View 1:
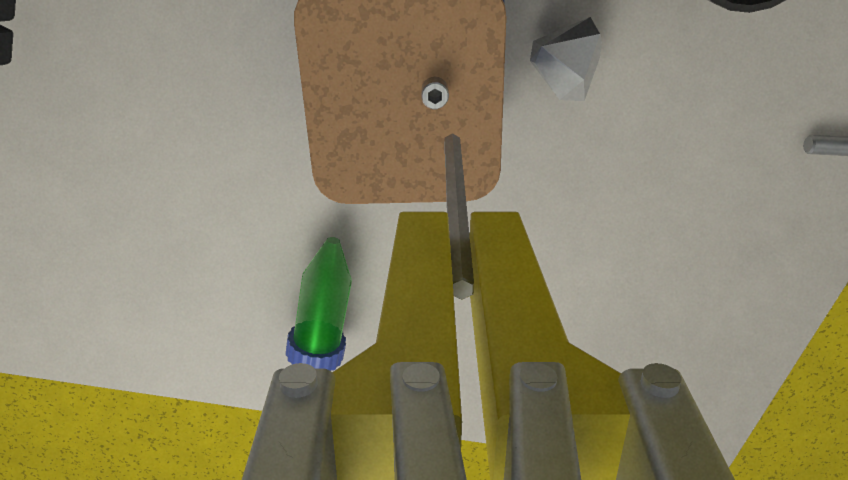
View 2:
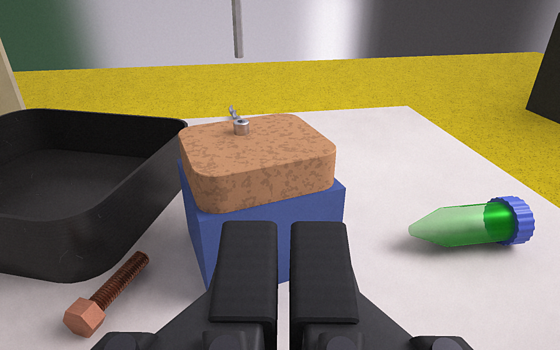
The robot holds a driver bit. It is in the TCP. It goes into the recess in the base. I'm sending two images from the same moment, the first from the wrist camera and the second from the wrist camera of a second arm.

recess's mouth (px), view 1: (435, 96)
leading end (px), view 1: (452, 141)
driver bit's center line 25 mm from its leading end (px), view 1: (454, 180)
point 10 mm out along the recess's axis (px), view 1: (435, 106)
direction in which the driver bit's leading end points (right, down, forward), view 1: [0.01, -0.50, 0.87]
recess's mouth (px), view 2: (241, 121)
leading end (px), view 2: (239, 57)
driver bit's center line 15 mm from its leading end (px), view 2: (237, 26)
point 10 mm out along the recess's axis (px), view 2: (240, 103)
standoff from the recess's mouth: 33.0 mm
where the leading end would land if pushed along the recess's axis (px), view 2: (242, 118)
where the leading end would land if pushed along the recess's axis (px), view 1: (448, 103)

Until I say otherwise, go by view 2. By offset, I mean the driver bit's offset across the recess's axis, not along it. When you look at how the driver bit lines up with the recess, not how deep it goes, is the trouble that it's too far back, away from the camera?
Yes

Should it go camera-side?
Yes.

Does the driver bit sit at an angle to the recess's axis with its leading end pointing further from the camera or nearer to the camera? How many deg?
1° further

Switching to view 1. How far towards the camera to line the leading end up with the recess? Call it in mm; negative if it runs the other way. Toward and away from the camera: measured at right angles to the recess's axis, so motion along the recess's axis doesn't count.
2.5

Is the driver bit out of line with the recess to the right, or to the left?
right

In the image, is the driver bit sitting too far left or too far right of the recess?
Right
